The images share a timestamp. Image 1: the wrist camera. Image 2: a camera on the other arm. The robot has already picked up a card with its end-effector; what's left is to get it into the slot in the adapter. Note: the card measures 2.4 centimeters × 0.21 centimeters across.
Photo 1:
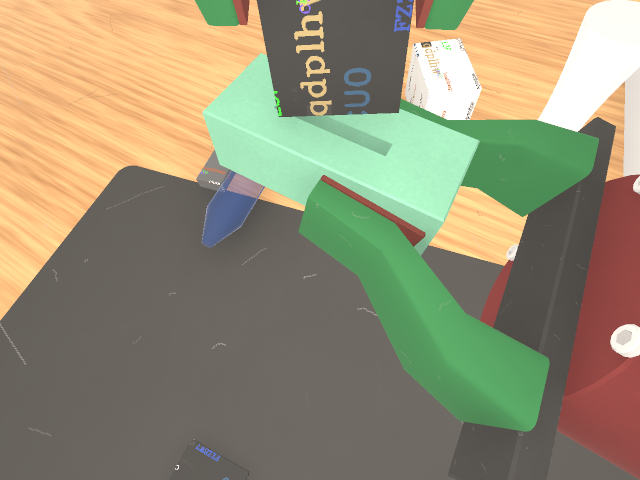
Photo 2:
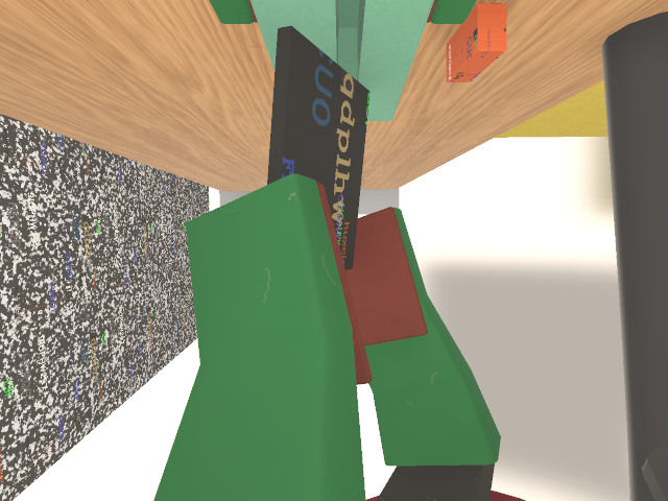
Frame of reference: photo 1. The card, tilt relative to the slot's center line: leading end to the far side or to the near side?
near side

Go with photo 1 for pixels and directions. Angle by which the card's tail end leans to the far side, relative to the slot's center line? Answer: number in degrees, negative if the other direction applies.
8

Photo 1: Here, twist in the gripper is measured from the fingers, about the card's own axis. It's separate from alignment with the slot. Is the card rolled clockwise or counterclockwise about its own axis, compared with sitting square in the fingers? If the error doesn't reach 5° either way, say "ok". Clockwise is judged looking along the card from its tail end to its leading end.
ok

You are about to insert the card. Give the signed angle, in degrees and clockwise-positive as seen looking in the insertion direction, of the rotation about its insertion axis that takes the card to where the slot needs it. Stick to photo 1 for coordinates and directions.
+27°

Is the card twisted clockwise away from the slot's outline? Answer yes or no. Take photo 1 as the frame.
No

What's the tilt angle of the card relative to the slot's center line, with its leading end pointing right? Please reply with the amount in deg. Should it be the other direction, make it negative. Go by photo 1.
7

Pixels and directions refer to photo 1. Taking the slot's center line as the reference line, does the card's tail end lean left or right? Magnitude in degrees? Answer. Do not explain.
7° left

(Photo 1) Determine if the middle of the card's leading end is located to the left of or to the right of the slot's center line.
right

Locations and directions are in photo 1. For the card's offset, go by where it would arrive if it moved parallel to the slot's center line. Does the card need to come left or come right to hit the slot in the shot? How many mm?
Left, 1.0 mm

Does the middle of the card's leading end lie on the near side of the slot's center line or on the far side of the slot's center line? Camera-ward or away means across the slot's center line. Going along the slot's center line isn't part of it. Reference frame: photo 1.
far side

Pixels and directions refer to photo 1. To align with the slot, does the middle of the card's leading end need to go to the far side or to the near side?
near side

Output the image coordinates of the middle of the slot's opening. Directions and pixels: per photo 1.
(331, 125)

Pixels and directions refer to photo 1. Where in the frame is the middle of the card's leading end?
(338, 112)

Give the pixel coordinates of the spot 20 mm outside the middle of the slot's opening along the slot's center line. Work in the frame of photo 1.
(340, 27)

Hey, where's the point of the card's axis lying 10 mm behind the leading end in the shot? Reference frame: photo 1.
(336, 63)

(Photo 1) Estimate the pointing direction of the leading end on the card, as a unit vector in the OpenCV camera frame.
[0.07, 0.58, 0.81]

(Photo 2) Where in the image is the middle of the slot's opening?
(348, 54)

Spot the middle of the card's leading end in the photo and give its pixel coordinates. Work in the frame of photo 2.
(332, 64)

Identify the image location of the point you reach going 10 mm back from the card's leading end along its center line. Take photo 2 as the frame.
(326, 134)

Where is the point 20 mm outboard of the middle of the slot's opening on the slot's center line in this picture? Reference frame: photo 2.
(347, 188)

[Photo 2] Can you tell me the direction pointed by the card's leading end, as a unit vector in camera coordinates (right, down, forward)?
[0.09, -0.99, -0.12]

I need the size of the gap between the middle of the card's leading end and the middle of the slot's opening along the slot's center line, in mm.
1.5

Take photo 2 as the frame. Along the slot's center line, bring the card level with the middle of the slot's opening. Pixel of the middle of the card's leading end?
(332, 54)

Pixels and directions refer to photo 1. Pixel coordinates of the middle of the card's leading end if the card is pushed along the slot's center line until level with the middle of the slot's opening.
(337, 118)
